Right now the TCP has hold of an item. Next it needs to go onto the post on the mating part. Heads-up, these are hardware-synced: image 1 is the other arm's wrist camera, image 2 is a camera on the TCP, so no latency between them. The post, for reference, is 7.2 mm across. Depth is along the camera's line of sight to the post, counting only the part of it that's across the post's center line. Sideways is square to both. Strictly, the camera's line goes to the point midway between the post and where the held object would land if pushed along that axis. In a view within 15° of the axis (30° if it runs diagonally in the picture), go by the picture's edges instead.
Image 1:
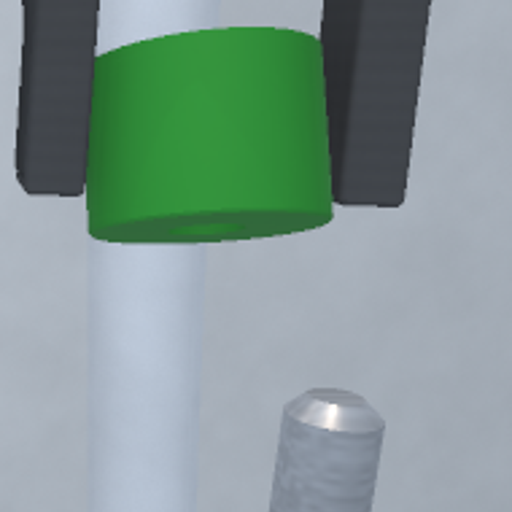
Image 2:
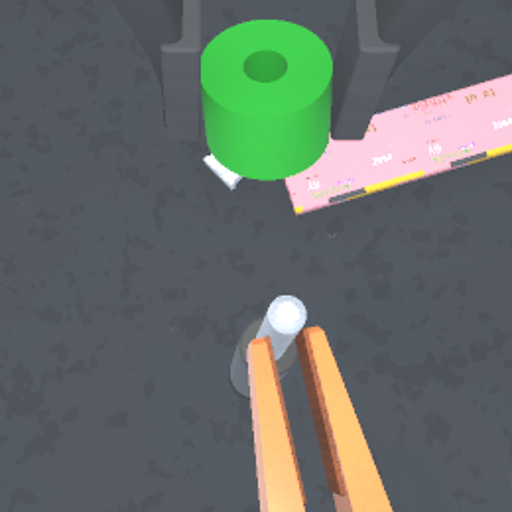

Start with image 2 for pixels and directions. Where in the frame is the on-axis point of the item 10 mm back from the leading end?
(266, 96)

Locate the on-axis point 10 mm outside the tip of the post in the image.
(292, 304)

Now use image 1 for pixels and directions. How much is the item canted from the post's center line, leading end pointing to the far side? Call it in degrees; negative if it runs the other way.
-19

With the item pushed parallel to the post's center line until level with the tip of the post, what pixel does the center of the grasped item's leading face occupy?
(199, 285)

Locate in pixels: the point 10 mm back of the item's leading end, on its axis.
(200, 137)

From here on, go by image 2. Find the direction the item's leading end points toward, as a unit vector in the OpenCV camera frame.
[0.08, 0.66, 0.75]

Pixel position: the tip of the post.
(287, 313)

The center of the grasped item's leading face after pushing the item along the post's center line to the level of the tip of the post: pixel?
(265, 141)

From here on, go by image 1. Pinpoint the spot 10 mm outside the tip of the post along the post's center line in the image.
(354, 275)

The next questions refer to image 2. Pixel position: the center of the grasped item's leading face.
(267, 131)

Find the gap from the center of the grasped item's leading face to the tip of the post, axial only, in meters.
0.0062

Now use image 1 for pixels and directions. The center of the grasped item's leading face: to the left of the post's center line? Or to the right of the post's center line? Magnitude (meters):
0.0123 m left

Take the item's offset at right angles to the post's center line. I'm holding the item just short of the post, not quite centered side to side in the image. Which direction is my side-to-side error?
Leftward.

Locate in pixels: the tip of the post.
(336, 396)

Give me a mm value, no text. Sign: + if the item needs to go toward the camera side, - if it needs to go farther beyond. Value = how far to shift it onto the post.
31.6

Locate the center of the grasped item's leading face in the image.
(206, 229)

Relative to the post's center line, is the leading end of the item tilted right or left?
Right

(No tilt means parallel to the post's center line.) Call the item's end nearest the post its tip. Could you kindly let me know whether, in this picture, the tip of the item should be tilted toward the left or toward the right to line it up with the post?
The tip should be tilted toward the left.
